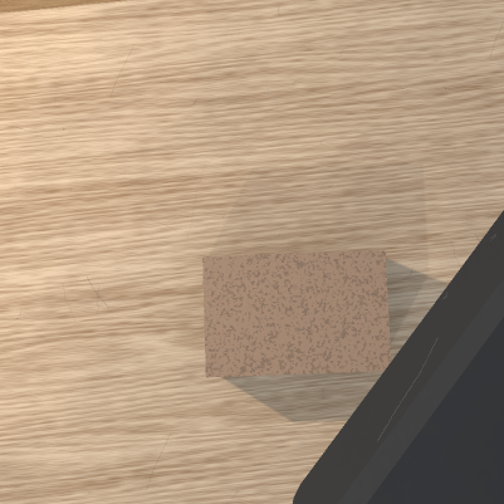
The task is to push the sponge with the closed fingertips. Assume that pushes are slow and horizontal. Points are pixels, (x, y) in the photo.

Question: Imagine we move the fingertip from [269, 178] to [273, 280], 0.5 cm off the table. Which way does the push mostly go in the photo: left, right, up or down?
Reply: down

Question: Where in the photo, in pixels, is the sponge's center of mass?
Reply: [294, 312]

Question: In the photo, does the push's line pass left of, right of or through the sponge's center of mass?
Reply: Left of it

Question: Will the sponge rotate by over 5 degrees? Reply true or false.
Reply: true
